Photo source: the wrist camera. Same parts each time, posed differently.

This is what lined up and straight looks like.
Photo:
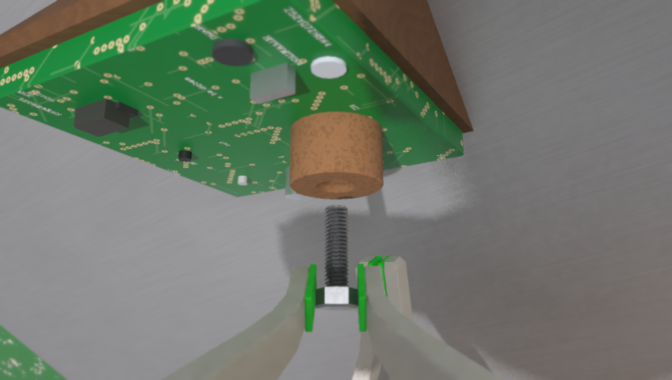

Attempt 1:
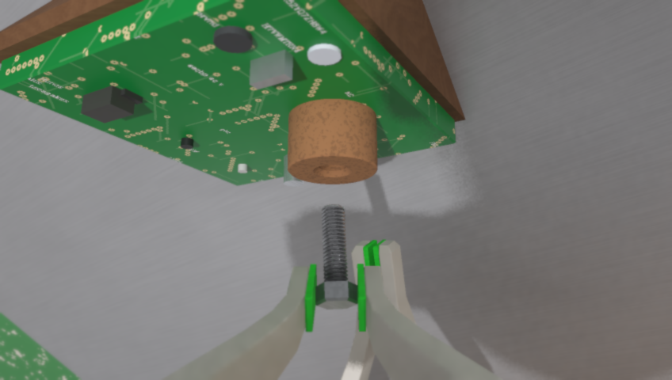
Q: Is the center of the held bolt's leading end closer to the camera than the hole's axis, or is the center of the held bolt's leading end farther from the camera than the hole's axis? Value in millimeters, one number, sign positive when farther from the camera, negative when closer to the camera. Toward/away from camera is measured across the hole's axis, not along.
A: -3
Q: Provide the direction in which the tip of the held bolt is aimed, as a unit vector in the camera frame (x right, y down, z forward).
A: [-0.04, -0.91, 0.41]

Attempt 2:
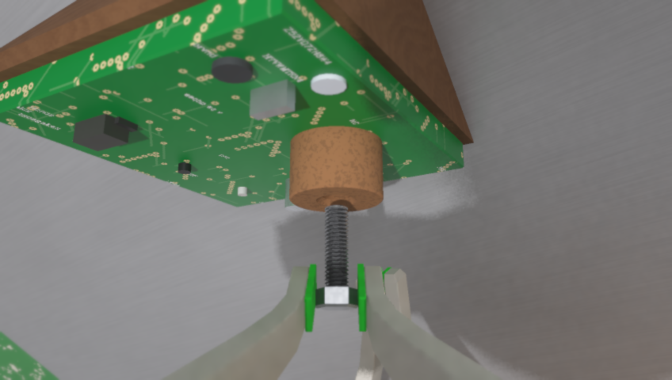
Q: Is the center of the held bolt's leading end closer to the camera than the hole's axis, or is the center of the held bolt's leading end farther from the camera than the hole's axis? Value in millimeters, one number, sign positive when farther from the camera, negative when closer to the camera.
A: -1
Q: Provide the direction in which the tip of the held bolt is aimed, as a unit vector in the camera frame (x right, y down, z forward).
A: [0.00, -0.96, 0.29]

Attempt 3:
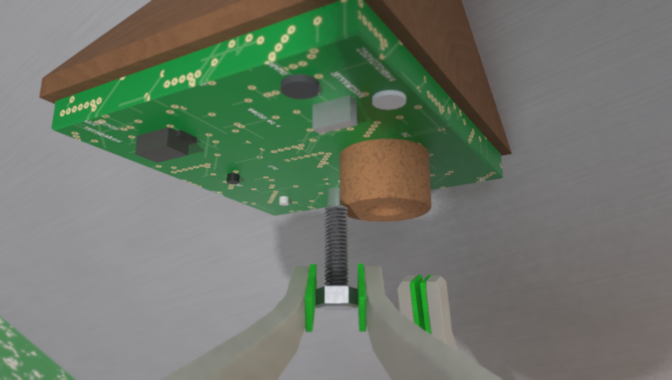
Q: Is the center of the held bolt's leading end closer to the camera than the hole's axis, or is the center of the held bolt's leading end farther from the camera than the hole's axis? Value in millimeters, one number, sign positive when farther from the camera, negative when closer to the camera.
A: -7
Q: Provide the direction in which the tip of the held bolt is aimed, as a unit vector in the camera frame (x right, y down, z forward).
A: [-0.01, -0.95, 0.31]

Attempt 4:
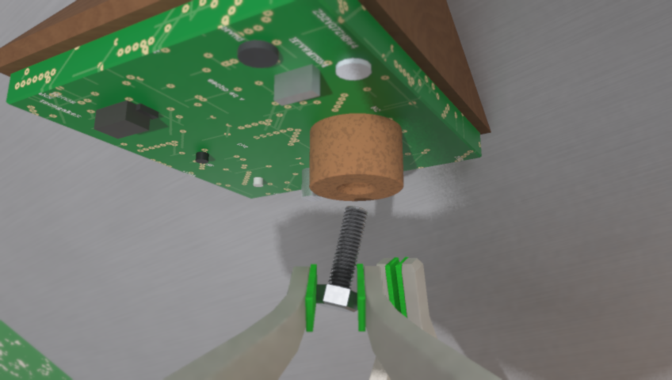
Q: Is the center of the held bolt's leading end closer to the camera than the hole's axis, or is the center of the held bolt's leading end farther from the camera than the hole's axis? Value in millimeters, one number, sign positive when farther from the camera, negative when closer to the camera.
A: 0
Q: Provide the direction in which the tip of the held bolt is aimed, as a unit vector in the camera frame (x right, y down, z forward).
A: [0.22, -0.94, 0.27]

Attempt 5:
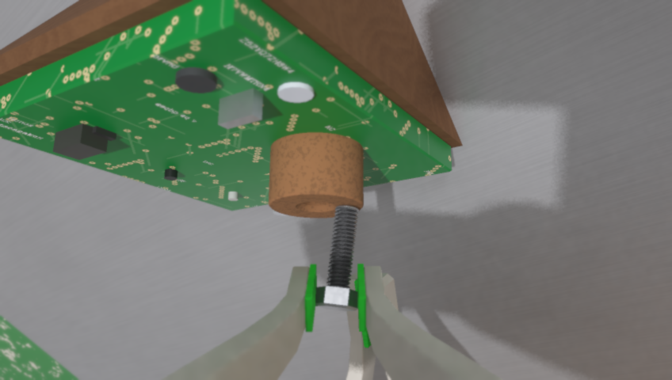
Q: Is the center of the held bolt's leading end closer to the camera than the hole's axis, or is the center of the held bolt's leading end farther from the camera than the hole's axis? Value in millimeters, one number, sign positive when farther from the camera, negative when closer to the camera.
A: -1
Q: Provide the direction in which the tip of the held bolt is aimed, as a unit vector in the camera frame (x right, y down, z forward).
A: [0.12, -0.95, 0.28]

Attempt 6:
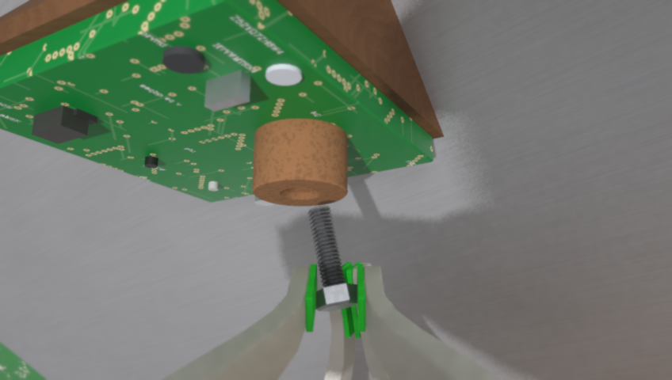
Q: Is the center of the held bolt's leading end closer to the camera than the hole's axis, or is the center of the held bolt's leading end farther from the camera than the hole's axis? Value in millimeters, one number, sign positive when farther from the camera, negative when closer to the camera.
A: +1
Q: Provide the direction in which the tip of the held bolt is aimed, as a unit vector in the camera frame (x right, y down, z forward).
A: [-0.20, -0.93, 0.31]
